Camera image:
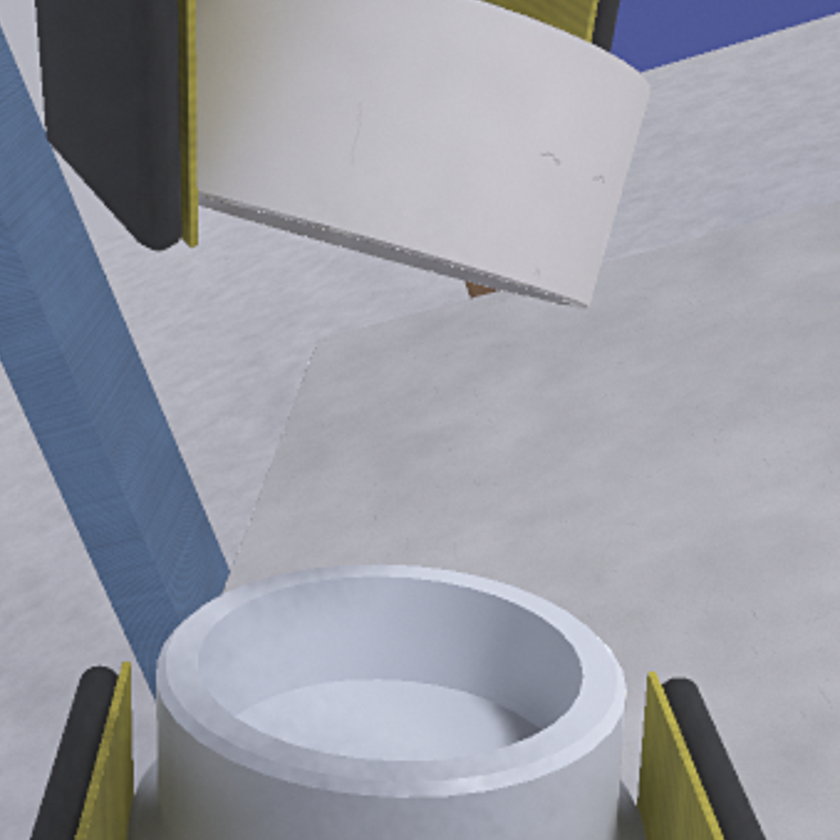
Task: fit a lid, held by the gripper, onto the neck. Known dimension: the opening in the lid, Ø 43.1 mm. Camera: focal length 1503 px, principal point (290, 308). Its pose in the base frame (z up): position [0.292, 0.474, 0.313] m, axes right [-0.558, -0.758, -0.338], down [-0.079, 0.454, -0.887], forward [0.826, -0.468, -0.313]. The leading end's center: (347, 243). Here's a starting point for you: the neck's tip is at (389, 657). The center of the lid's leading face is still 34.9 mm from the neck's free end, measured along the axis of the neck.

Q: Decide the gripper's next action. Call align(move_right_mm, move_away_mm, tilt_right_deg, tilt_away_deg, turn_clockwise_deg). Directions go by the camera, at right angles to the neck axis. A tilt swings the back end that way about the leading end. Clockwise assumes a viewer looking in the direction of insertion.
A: align(4.7, -14.5, -14, -14, 0)
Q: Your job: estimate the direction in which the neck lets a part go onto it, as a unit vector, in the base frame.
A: [0.14, 0.33, -0.93]
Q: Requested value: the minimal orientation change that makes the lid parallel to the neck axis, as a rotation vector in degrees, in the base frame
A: [-20, -1, -3]
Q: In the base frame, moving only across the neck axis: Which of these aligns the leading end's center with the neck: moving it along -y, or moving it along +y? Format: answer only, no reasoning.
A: +y
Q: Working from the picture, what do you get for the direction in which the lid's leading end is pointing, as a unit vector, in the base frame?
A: [0.10, 0.63, -0.77]
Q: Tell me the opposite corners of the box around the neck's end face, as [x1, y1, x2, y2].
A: [165, 564, 616, 780]
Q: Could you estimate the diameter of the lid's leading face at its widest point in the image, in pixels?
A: 496
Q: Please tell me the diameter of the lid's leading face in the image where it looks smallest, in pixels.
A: 14
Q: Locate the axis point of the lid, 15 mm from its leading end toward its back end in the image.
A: (390, 88)
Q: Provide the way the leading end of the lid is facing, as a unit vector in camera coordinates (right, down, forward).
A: [-0.27, 0.96, 0.03]
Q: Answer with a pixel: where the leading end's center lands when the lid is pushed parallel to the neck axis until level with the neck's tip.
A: (341, 586)
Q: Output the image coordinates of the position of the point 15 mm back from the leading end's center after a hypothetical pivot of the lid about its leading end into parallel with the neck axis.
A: (350, 82)
